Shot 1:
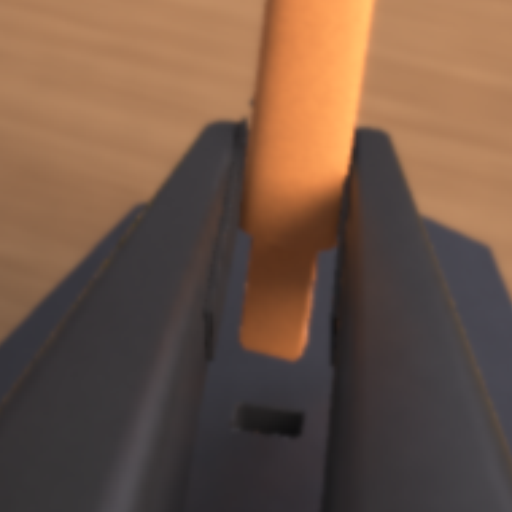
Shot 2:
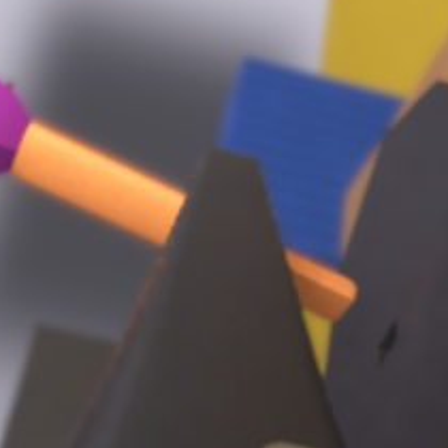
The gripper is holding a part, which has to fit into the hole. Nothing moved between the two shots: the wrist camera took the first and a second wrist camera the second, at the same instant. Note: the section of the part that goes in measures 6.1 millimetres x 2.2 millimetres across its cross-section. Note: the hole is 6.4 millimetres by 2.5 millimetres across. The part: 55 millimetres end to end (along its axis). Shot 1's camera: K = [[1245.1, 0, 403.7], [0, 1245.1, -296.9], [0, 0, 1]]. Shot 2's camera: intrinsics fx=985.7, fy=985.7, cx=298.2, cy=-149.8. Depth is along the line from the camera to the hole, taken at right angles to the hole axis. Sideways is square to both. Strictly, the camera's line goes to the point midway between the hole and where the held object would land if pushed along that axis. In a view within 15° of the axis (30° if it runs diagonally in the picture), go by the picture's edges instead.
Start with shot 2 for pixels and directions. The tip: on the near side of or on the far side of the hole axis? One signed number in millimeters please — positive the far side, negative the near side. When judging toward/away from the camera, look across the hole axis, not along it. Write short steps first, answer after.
Shot 2: tip at (346, 304), hole at (386, 344)
Shot 1: tip at (271, 347), hole at (268, 420)
Let g be the gap along the axis, d the offset away from shot 2's camera, and s the offset downward in shot 2
s ≈ -3.1 mm
In shot 2 it looks 5.2 mm out along the axis: 0.96 g + 0.28 d = 5.2
In shot 1 it looks 0.6 mm across the axis (right is positive): -0.65 d - 0.76 s = 0.6
Solving: g = 4.6 mm, d = 2.7 mm
Final answer: 2.7

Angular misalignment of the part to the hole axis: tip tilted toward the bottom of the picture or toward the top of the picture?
down

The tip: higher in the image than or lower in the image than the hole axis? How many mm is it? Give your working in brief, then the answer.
Tip at (346, 304), hole at (386, 344)
Gap along the axis ≈ 4.6 mm
Pushed straight in, it lands at (384, 313)
Its miss has a component of 29.9 px toward the top of the picture
Scale that way ≈ 9.72 px/mm
Offset = 29.9 / 9.72 = 3.1 mm
Final answer: 3.1 mm higher
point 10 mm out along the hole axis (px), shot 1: (265, 347)
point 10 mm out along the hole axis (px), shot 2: (300, 324)
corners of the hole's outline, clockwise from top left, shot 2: (395, 318), (395, 339), (376, 371), (376, 349)
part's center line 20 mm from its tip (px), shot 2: (188, 229)
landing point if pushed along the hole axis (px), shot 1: (272, 379)
